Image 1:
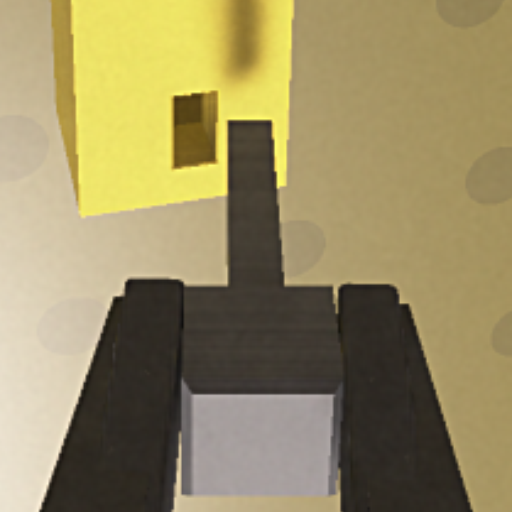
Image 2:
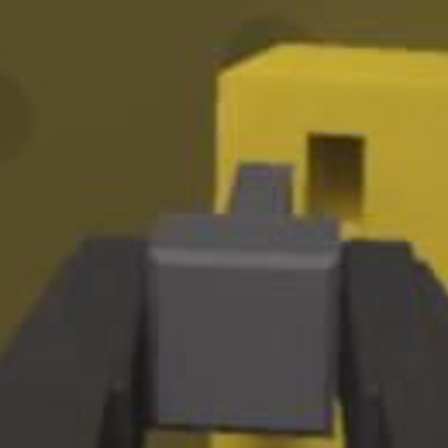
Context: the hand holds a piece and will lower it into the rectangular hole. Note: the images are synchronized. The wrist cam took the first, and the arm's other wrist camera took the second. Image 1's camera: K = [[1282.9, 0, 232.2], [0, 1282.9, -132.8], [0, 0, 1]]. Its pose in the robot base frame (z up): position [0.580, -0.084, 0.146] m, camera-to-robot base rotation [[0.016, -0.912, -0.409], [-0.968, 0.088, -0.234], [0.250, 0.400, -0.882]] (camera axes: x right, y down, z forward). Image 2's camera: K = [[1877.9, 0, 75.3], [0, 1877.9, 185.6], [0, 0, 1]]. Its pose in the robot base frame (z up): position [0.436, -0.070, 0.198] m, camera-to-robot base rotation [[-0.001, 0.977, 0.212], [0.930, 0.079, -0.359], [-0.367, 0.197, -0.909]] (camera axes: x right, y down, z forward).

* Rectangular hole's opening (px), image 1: (195, 130)
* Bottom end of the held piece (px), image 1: (248, 154)
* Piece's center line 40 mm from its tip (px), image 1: (259, 399)
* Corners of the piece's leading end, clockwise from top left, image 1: (227, 118), (272, 118), (269, 188), (226, 188)
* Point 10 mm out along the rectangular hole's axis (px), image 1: (213, 176)
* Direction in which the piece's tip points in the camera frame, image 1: [-0.01, -0.40, 0.91]
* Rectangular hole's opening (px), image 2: (333, 189)
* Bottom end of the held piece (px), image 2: (264, 213)
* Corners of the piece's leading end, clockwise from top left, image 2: (237, 161), (294, 162), (291, 266), (235, 264)
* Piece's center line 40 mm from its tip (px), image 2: (244, 326)
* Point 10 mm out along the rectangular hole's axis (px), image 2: (309, 209)
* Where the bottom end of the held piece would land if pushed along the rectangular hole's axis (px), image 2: (286, 197)
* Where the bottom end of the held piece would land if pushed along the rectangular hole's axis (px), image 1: (232, 116)
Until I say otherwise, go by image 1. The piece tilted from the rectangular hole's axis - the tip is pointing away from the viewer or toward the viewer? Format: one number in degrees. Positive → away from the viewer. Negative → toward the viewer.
4.8
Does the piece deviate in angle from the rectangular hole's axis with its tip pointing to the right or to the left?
Right
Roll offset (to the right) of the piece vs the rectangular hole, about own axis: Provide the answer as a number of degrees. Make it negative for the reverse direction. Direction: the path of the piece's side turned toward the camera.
0.0
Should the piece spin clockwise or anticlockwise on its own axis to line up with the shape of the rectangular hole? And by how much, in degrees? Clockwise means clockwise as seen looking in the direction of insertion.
0.0°
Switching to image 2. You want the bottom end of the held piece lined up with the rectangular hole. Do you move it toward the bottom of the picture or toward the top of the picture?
Up
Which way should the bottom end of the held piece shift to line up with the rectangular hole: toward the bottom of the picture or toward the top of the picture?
Up
